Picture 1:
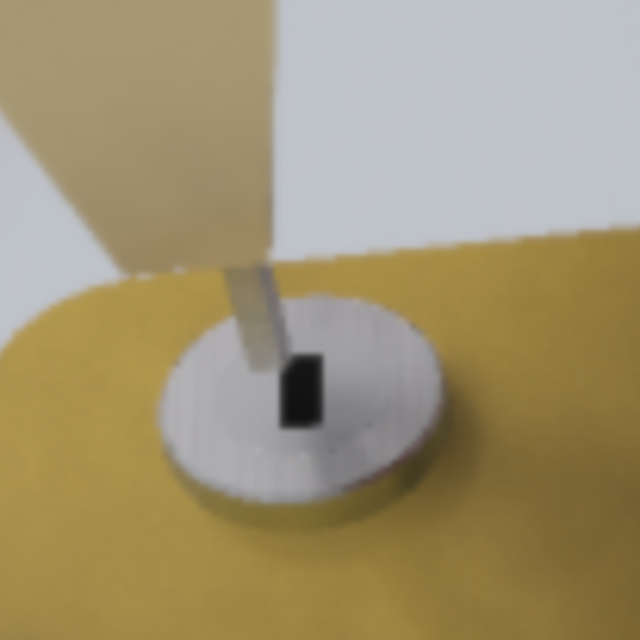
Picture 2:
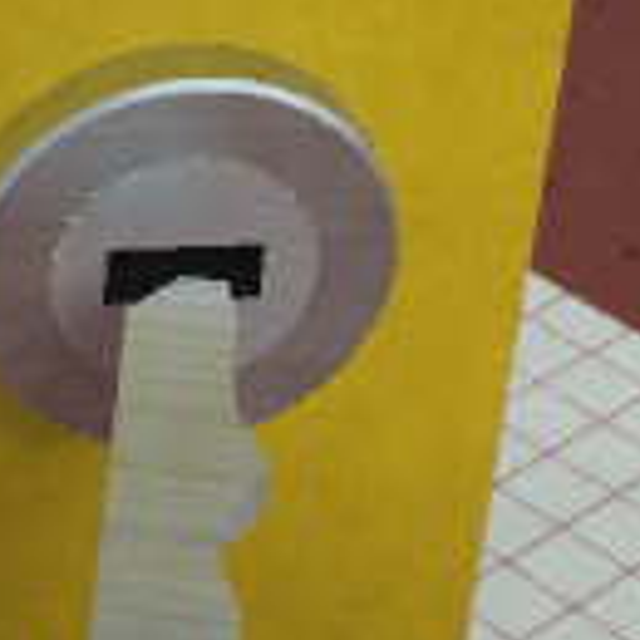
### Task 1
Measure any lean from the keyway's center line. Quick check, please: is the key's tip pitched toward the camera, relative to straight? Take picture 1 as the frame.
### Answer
No
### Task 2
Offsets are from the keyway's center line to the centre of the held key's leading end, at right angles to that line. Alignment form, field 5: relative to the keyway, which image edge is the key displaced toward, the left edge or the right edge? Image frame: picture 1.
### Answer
Left edge
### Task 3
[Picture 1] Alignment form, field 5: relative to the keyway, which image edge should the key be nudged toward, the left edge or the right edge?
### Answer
Right edge
